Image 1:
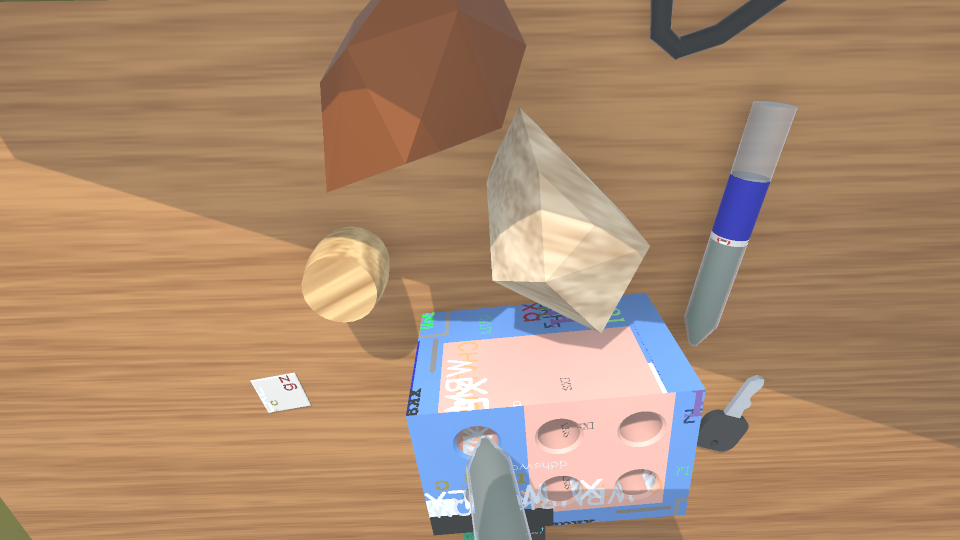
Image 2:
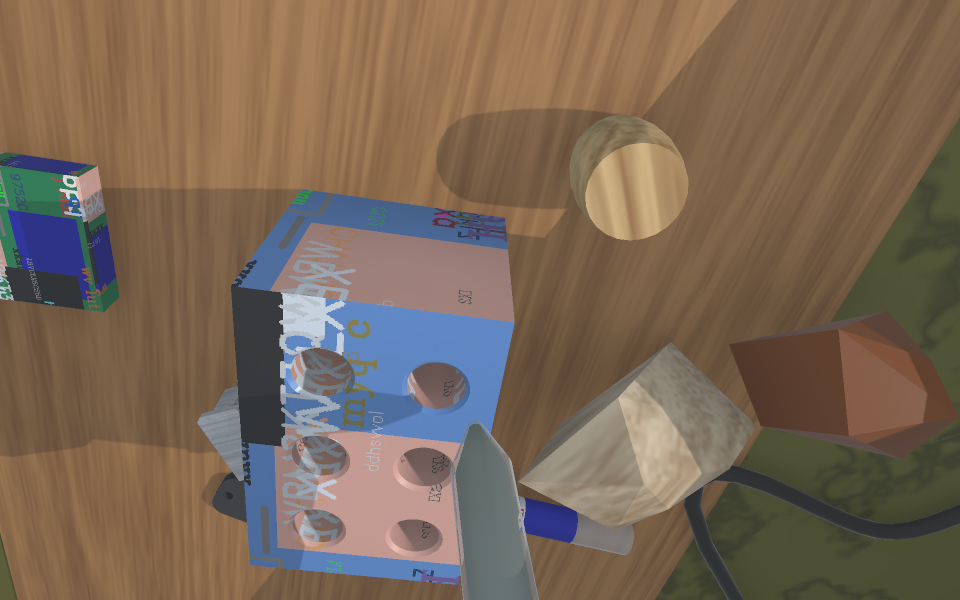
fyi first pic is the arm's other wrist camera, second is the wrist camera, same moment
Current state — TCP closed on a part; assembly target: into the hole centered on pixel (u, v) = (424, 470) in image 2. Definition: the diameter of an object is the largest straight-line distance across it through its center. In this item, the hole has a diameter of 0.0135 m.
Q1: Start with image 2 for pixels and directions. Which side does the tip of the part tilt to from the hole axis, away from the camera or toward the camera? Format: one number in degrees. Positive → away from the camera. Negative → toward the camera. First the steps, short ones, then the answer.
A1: Tip at (474, 425)
30 mm back along its center line: (493, 554)
If it were straight, that would be at (473, 541)
The difference has a component of 14.0 px away from the camera
At about 3.65 px/mm, that's 14.0 / 3.65 = 3.8 mm
Its tail end leans asin(3.8 / 30) = 7° that way, so its tip points toward the camera
=> -7
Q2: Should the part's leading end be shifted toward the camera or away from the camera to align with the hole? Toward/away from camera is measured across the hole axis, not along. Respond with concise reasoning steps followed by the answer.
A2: Image 2: tip at (474, 425), hole at (424, 470)
Image 1: tip at (483, 439), hole at (559, 436)
Let g be the gap along the axis, d the offset away from image 2's camera, and s the offset to the right in image 2
s ≈ 11.2 mm
In image 2 it looks -10.5 mm out along the axis: 0.73 g + 0.69 d - 0.03 s = -10.5
In image 1 it looks -21.9 mm across the axis (right is positive): 1.0 d + 0.05 s = -21.9
Solving: g = 7.3 mm, d = -22.5 mm
=> away
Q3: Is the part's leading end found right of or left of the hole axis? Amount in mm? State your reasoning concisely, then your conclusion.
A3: Tip at (474, 425), hole at (424, 470)
Gap along the axis ≈ 7.2 mm
Pushed straight in, it lands at (475, 403)
Its miss has a component of 46.6 px right
Scale that way ≈ 4.17 px/mm
Offset = 46.6 / 4.17 = 11.2 mm
=> 11.2 mm right
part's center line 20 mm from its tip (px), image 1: (493, 490)
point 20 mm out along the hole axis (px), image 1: (570, 491)
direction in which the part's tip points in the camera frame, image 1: [-0.13, -0.34, 0.93]
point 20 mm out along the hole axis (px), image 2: (416, 538)
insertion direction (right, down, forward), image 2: [0.00, -0.51, 0.86]
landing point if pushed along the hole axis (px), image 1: (483, 421)
